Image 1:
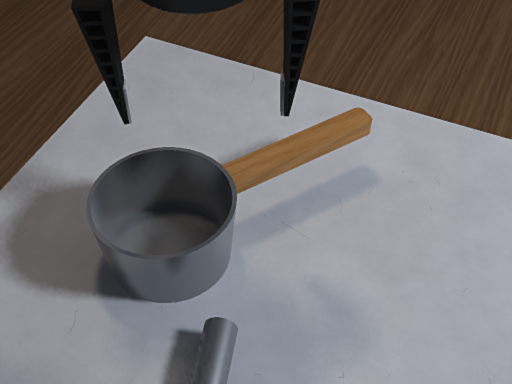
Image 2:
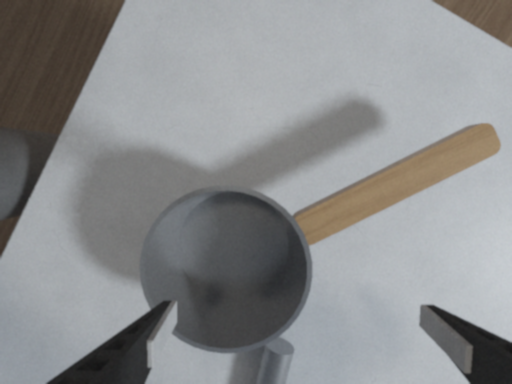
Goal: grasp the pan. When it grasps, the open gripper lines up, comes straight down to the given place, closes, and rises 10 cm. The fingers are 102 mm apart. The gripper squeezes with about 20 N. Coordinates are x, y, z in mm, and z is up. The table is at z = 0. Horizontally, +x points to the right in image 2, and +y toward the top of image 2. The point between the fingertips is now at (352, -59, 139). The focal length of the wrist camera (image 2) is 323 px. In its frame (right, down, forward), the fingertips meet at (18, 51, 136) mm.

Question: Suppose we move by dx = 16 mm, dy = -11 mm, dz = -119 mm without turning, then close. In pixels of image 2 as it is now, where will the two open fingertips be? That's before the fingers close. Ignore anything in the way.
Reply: (235, 254) and (364, 256)

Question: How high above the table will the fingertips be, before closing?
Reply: 20 mm

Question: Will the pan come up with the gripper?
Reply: Yes.

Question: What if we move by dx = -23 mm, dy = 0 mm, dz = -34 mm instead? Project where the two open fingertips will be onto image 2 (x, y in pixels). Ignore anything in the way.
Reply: (151, 280) and (344, 283)

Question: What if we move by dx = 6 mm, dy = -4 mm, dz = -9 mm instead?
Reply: (196, 310) and (423, 313)

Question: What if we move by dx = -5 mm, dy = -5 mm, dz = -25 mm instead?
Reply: (180, 298) and (384, 301)

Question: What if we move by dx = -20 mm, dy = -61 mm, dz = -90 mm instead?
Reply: (183, 333) and (324, 336)

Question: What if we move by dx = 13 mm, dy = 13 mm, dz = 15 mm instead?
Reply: (200, 295) and (474, 299)

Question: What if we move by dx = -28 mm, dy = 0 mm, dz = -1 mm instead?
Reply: (111, 310) and (351, 313)

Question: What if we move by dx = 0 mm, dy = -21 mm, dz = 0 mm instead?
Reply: (178, 358) and (416, 362)
